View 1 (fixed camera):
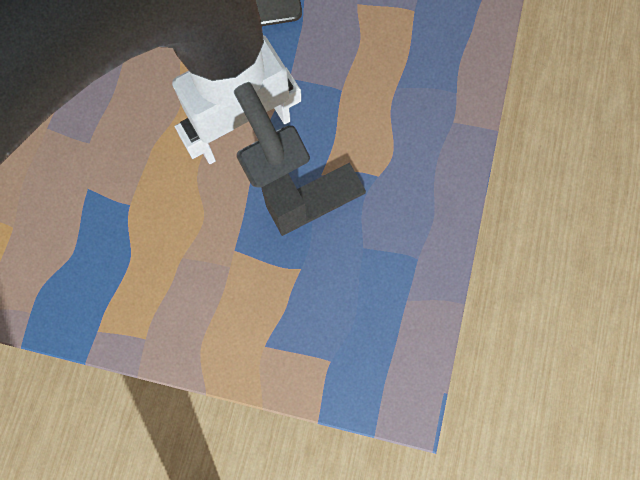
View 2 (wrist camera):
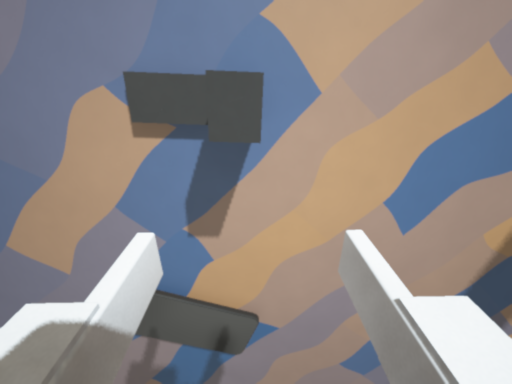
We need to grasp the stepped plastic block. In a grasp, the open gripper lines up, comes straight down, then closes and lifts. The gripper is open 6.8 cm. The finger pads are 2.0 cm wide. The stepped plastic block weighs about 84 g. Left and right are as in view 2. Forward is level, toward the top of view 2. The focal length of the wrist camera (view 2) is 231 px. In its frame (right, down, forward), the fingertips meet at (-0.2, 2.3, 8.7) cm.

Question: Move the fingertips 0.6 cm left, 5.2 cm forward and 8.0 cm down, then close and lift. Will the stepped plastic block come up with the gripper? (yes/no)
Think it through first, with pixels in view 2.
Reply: Open fingertips: (182, 94) and (296, 94)
Their height above the table: 4.8 cm
Way in: clear.
The fingers overlap it by 2.0 cm from their tips.
Width at the pads: 2.9 cm
Once gripped, the pads press on it head-on.
Weight: about 84 g
Center of mass: (221, 103), 1.4 cm horizontally from the middle of where it's gripped
The pads can hold that.
Answer: yes

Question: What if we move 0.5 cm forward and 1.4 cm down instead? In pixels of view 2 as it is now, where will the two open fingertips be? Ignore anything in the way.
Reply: (170, 222) and (330, 220)

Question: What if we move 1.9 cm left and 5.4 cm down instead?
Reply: (160, 192) and (275, 191)

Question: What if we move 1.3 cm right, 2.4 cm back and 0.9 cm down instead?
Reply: (205, 281) and (353, 279)

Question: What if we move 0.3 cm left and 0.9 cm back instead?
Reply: (157, 271) and (330, 269)
